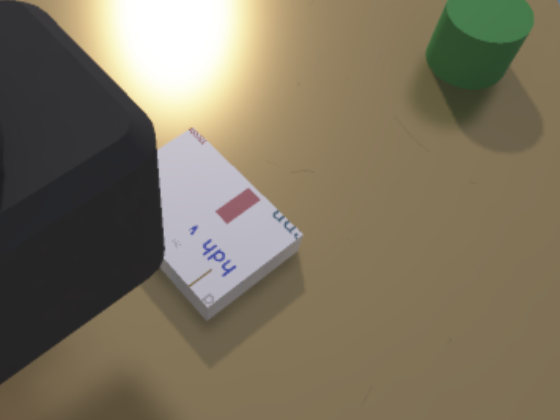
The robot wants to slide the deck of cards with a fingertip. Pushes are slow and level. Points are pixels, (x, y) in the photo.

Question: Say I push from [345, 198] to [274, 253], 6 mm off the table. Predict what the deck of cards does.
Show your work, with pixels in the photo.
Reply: In the photo, it goes mostly left.
The center of mass is at [199, 218].
The push's line passes below the center of mass.
Pushing left, below the center of mass, turns it clockwise.
Answer: It slides, and turns clockwise by about 20° (seen from above).
